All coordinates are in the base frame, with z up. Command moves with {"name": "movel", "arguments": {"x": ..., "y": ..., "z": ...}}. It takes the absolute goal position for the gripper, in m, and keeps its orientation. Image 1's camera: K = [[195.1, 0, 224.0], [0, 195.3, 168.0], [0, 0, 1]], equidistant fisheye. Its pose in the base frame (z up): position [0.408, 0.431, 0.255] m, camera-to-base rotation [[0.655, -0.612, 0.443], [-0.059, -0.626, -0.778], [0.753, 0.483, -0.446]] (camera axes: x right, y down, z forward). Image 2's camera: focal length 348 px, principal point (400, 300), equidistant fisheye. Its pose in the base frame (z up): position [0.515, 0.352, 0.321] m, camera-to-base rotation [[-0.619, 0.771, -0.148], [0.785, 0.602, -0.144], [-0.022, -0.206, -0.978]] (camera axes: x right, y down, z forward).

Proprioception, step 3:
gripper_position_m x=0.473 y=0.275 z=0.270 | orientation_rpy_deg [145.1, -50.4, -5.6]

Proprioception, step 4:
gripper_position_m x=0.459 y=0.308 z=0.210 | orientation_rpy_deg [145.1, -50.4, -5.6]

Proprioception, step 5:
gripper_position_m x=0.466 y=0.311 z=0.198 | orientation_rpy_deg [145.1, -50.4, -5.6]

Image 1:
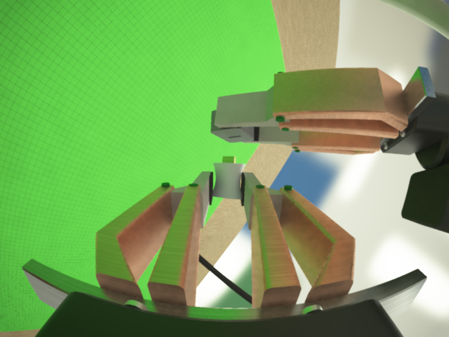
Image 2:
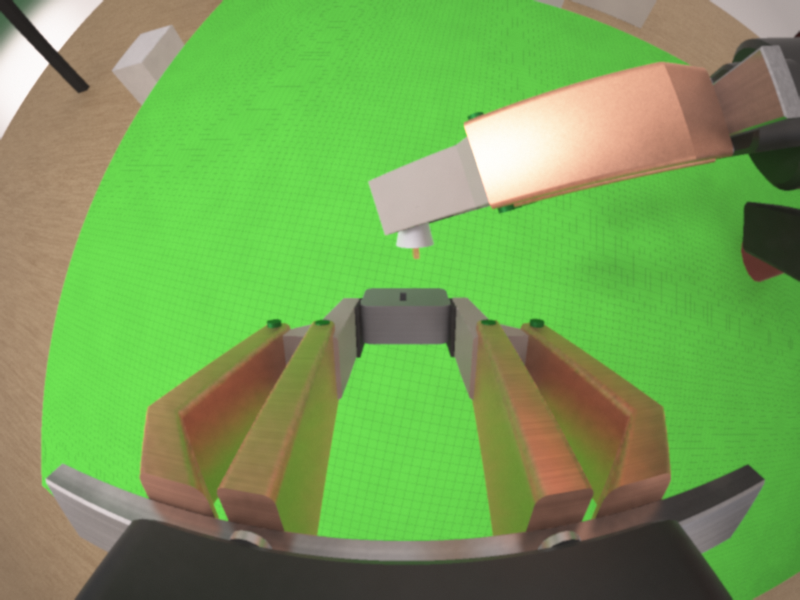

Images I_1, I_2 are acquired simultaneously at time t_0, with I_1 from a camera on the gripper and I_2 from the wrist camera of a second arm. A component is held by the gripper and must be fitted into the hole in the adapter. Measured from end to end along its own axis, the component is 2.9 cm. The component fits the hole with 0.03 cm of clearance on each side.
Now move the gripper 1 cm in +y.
{"name": "movel", "arguments": {"x": 0.466, "y": 0.321, "z": 0.198}}
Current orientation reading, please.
[145.1, -50.4, -5.6]
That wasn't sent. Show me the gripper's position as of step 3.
x=0.473 y=0.275 z=0.270
